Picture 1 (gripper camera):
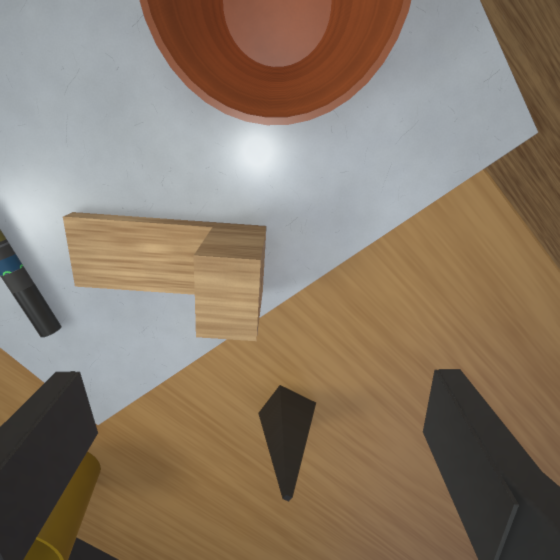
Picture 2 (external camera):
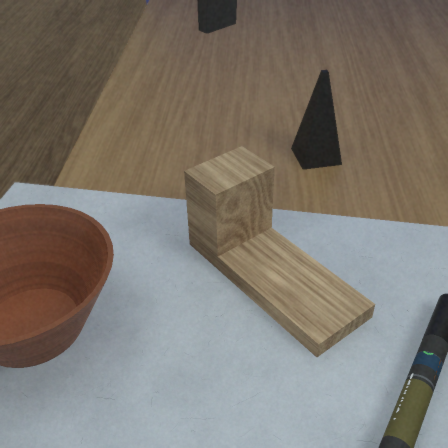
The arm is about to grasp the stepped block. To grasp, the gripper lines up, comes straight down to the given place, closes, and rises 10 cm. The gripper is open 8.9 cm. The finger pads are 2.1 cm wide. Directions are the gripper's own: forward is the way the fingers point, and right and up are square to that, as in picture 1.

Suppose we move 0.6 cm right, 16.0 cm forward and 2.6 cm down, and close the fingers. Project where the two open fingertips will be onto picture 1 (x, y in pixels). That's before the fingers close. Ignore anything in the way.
[219, 266] and [348, 265]

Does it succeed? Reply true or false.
false

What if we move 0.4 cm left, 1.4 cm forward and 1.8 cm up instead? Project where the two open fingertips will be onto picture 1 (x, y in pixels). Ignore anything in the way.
[87, 319] and [406, 316]
